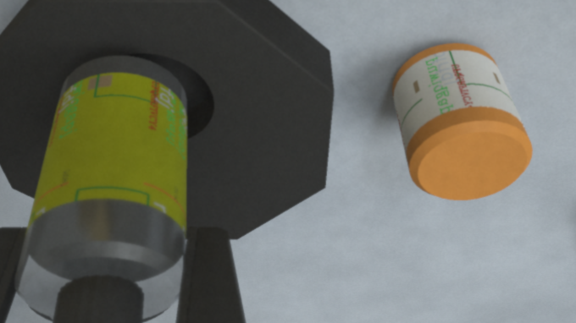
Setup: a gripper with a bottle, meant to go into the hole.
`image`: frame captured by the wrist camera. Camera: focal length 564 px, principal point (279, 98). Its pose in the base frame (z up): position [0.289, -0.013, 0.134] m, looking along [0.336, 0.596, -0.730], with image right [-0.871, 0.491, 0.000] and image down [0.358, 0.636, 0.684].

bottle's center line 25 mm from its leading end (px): (117, 169)
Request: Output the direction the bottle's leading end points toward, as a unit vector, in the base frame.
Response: [0.10, -0.06, -0.99]
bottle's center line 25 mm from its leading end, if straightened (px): (105, 169)
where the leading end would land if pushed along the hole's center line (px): (128, 89)
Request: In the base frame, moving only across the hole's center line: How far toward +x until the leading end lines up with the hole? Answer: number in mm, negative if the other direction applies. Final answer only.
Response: -2.6
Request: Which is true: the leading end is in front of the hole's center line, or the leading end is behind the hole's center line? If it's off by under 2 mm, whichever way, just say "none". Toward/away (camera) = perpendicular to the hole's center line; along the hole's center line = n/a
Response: in front
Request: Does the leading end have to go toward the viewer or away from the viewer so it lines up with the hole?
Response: away
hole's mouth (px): (152, 101)
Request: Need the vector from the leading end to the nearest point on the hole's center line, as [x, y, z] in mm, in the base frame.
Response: [-2.6, 7.0, 0.0]
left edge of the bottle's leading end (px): (70, 88)
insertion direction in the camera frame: [0.00, -0.68, 0.73]
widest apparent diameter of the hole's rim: 127 px
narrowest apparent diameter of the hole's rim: 88 px
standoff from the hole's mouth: 3.6 mm
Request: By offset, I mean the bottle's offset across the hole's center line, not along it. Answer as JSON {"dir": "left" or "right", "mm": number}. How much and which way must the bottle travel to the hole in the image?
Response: {"dir": "right", "mm": 7.0}
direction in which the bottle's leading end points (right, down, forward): [-0.11, -0.68, 0.72]
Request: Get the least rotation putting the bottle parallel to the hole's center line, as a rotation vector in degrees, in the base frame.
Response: [3, 6, 0]
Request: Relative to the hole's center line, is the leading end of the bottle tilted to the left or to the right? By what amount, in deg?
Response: 6 deg left
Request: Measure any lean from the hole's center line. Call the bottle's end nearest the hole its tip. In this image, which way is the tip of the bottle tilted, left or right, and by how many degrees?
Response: Left, 6 degrees
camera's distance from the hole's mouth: 16.2 cm
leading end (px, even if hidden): (125, 98)
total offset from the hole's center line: 7.5 mm
